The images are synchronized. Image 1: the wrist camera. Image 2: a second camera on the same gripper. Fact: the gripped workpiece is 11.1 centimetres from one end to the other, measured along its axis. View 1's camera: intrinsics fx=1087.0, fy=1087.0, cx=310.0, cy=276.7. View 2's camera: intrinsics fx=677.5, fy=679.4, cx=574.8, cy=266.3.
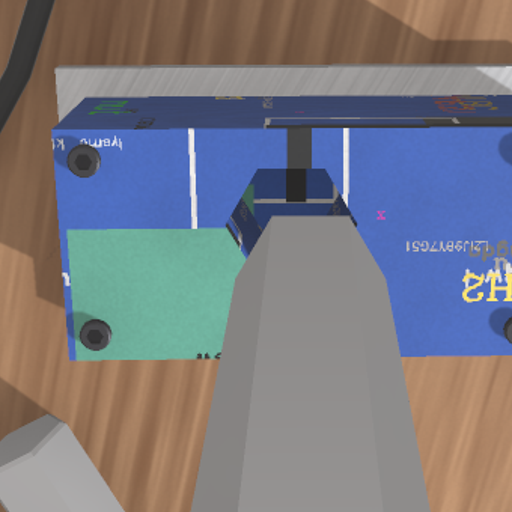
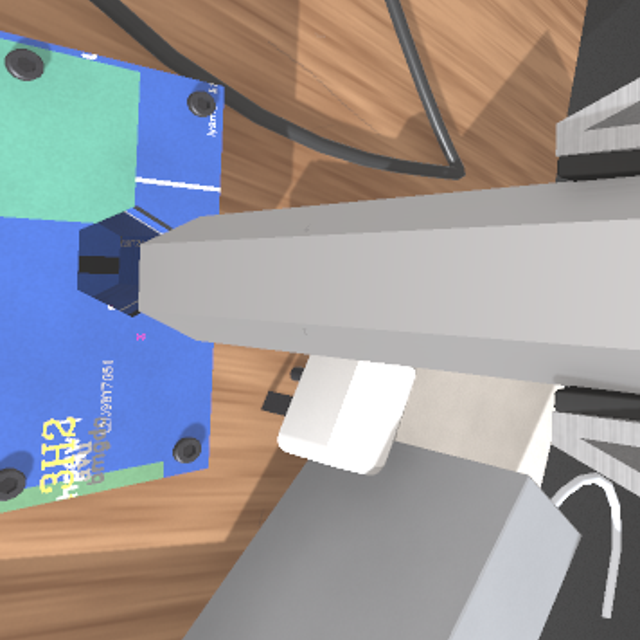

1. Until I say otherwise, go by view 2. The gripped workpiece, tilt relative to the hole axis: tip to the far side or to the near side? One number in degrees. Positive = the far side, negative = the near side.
1

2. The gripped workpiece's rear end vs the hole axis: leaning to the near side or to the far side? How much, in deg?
1 degree to the near side

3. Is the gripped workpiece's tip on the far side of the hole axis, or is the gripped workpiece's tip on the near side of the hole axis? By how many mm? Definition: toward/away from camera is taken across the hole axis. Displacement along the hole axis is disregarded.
0.6 mm to the near side

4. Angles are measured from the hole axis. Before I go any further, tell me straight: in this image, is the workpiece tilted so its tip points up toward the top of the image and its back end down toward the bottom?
No
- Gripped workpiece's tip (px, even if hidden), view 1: (310, 276)
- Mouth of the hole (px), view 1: (291, 224)
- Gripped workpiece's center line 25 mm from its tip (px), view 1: (310, 337)
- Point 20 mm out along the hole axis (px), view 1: (293, 257)
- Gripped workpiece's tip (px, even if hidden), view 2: (196, 278)
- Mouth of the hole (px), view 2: (134, 261)
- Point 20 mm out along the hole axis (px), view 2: (180, 263)
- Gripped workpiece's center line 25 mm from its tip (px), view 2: (266, 279)
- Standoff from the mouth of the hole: 27.9 mm
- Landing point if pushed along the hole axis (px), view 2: (130, 273)
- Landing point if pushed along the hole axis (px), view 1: (306, 228)

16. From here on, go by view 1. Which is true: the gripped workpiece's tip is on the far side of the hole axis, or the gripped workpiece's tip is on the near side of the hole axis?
Far side

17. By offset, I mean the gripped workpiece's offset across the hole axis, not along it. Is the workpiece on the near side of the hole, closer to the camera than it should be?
No
